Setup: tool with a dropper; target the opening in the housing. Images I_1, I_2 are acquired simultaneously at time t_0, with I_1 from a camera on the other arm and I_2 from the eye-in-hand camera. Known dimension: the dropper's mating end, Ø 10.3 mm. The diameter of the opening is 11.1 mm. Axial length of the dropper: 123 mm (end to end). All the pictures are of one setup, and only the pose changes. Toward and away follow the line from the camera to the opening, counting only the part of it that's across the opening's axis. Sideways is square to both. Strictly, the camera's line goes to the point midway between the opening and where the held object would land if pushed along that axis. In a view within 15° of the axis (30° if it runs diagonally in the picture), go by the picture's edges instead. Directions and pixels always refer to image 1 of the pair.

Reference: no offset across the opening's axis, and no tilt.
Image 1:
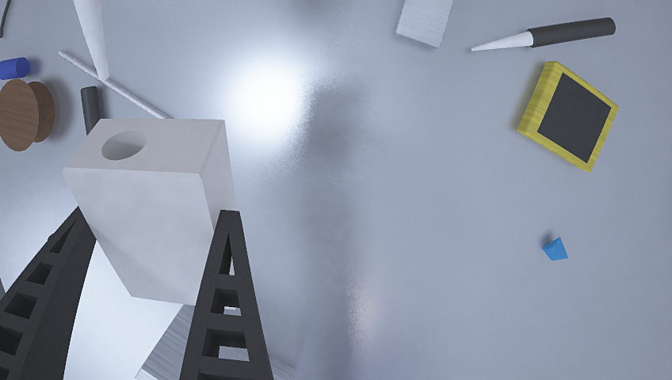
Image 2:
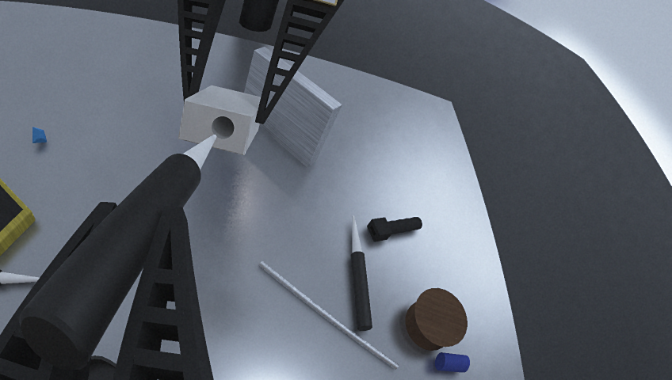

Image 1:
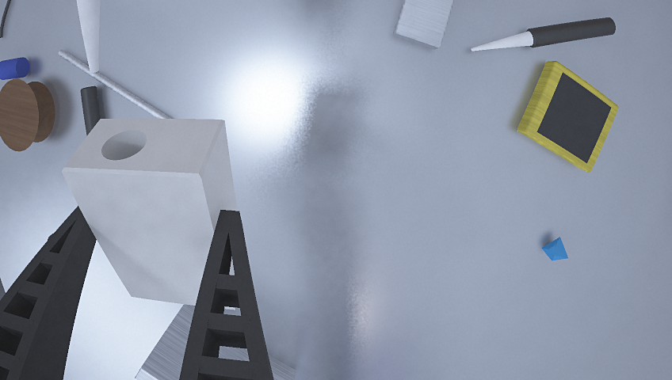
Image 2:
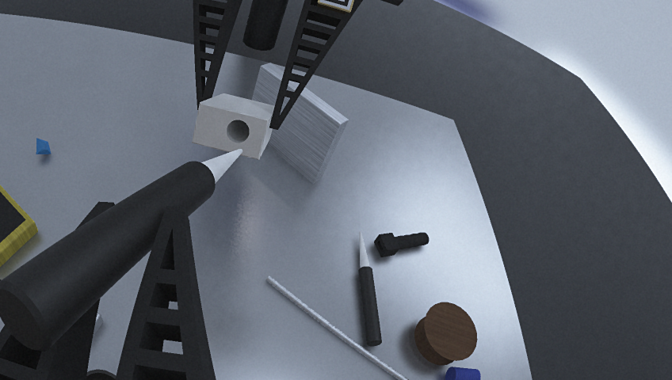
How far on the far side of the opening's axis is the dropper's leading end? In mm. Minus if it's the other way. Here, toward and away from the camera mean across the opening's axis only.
+7
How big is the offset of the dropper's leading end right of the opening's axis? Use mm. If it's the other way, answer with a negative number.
-2
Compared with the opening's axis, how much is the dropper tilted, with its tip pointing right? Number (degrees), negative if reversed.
-7
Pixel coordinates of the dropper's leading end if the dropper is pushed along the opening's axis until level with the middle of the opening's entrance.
(112, 132)
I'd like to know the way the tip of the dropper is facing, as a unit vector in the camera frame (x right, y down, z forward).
[-0.20, 0.72, 0.66]
